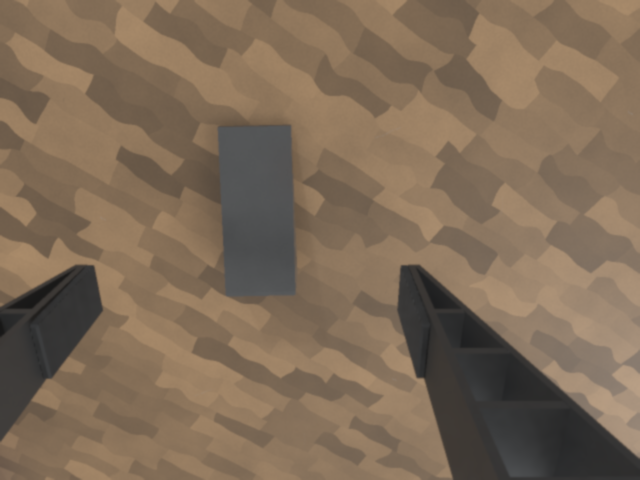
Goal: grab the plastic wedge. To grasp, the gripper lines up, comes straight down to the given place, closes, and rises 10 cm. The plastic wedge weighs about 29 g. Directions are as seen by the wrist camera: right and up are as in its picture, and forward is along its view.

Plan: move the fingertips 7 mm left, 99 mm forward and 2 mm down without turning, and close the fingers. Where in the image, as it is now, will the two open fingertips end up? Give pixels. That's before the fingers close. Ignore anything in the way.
(175, 272) and (351, 272)

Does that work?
Yes
